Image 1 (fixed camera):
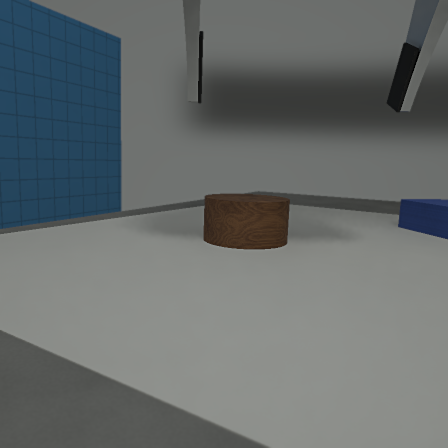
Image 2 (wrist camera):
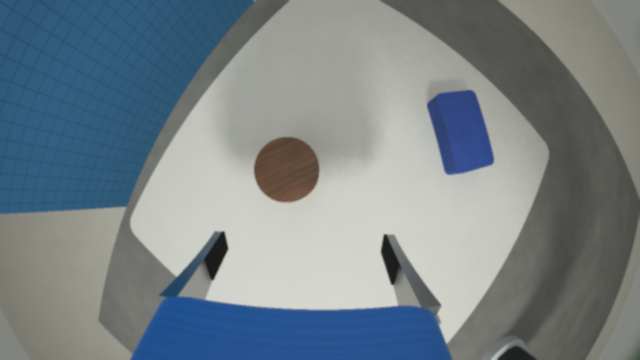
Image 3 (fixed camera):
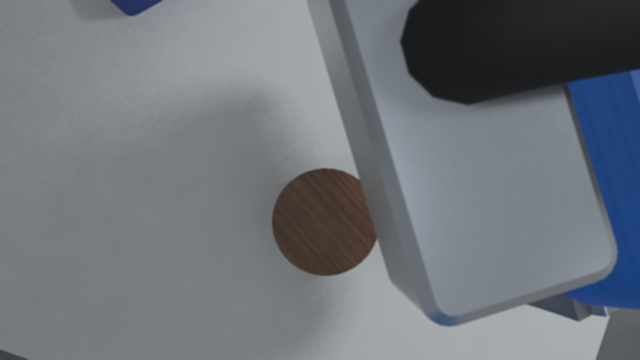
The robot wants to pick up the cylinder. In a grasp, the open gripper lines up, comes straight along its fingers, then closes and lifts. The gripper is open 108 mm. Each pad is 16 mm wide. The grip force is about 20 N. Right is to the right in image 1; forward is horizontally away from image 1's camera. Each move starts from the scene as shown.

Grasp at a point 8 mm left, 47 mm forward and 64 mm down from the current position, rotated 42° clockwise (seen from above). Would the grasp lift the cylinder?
Yes

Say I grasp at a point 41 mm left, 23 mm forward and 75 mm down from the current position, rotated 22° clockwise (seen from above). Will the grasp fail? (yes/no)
yes

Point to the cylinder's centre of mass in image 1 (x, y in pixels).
[246, 219]

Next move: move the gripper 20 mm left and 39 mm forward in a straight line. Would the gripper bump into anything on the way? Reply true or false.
false

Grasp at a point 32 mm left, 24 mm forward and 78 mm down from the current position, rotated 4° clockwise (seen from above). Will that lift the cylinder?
No.

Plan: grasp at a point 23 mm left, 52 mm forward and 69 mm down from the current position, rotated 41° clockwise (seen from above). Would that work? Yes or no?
Yes

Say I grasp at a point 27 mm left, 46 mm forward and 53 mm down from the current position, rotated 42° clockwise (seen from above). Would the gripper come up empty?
Yes.

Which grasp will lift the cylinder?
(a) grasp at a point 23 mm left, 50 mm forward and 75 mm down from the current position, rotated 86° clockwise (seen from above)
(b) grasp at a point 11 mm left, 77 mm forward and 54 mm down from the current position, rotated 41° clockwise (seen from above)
(a)

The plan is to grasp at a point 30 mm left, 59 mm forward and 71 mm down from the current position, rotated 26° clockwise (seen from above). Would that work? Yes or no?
Yes

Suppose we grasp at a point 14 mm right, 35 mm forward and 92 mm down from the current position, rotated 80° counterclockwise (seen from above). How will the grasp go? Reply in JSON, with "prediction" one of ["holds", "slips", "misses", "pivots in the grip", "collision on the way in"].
{"prediction": "collision on the way in"}

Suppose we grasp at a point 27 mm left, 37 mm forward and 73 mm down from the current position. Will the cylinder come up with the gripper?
Yes.

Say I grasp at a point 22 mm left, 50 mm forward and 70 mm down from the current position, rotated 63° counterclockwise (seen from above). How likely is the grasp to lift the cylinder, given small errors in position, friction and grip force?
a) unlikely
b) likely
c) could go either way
b
